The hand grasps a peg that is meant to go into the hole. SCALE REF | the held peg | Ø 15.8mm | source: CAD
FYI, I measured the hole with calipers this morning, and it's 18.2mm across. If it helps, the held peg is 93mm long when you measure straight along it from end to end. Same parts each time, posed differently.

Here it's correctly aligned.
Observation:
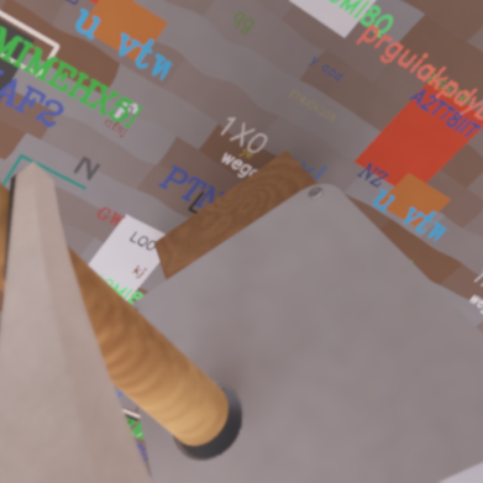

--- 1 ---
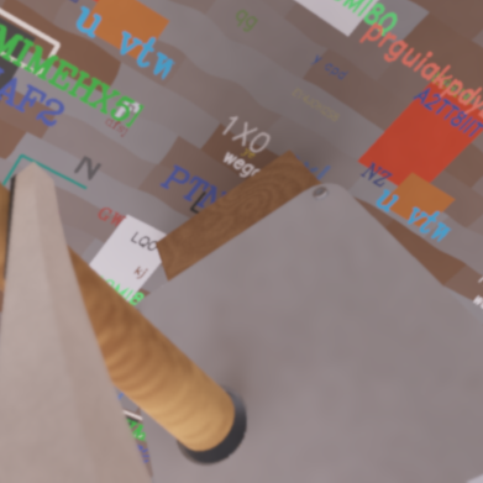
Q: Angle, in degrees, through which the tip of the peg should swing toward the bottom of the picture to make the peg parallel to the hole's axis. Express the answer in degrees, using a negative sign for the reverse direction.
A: 0

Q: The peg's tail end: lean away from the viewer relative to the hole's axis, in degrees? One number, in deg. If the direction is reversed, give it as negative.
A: 2

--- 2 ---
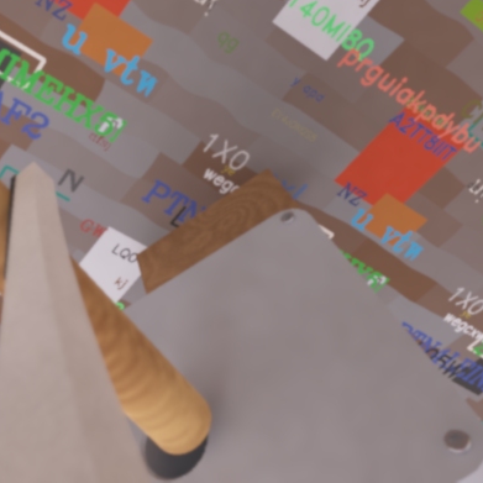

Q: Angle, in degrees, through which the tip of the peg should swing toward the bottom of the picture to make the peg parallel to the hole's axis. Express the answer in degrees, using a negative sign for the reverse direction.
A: -2

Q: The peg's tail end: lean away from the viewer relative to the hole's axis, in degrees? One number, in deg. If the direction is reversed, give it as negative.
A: -1

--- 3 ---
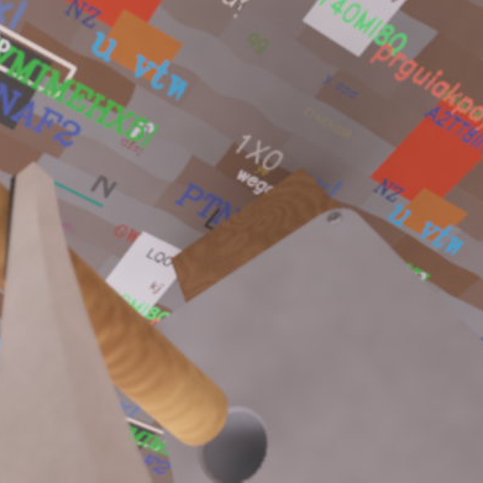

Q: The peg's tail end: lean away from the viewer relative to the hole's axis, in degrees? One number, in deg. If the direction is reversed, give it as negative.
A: -1

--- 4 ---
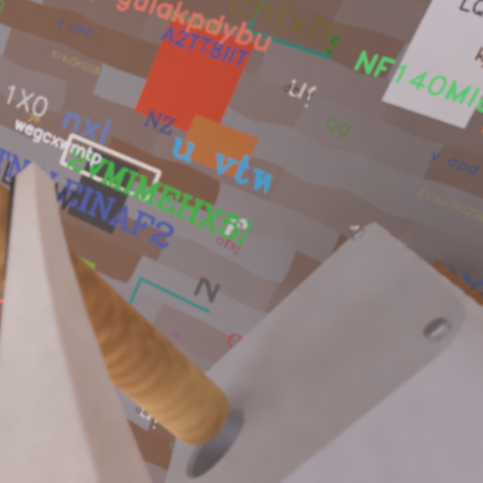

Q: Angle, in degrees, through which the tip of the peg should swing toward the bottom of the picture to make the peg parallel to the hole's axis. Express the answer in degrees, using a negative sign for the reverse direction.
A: 2

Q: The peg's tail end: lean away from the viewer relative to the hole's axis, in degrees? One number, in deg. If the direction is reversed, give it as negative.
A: -33

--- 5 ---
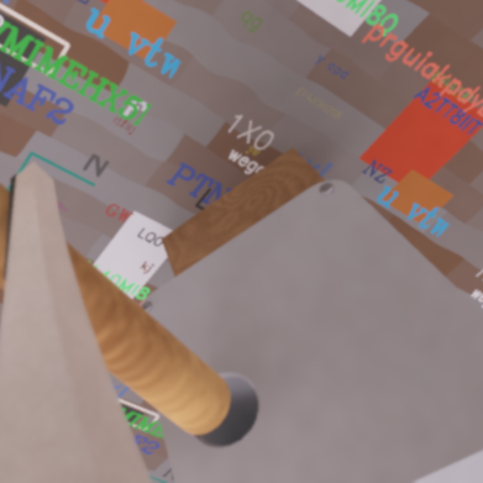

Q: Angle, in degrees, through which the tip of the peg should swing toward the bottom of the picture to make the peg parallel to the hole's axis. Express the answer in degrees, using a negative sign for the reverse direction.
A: 2

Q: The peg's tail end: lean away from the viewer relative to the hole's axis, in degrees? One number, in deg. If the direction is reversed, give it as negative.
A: -1

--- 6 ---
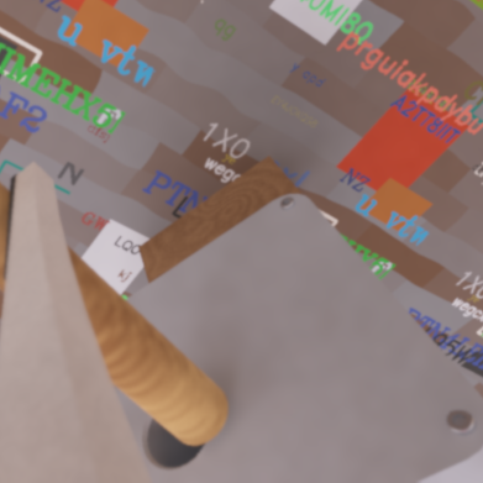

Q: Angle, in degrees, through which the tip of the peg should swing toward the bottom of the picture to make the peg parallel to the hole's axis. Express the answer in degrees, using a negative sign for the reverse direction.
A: 0

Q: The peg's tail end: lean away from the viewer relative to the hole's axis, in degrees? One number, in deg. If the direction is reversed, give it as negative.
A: 0

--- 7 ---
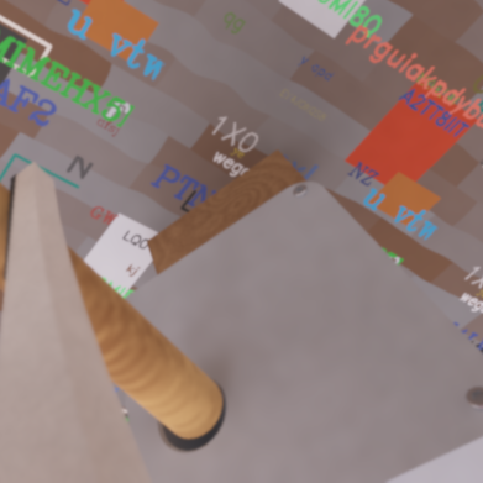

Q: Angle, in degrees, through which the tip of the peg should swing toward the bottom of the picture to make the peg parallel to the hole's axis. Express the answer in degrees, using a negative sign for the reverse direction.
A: 0

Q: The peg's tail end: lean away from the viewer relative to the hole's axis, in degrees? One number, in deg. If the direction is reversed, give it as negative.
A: -2
